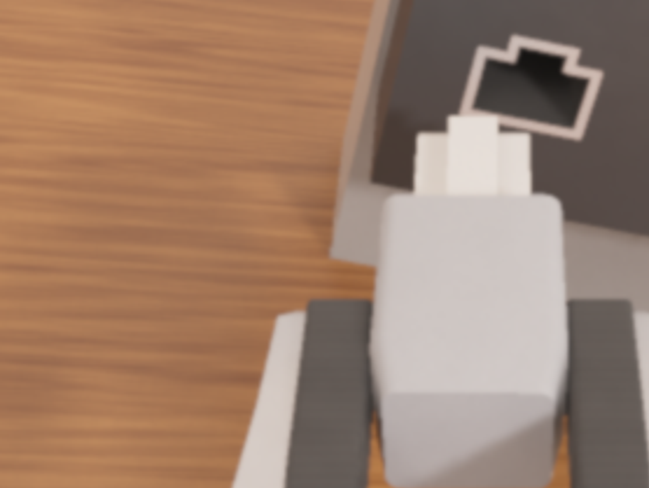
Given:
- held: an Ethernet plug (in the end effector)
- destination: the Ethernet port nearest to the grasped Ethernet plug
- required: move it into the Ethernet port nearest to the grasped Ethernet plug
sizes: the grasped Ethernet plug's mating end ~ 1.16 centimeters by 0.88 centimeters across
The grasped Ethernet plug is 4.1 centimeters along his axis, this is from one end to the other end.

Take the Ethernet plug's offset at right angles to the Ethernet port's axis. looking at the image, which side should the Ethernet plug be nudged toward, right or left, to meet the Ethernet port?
right

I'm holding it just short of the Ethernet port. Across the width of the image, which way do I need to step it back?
To the right.

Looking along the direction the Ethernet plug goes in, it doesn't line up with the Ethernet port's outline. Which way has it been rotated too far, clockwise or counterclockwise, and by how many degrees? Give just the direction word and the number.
counterclockwise 14

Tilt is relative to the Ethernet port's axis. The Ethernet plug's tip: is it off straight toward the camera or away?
Toward, by 2°.

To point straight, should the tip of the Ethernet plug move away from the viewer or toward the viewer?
away
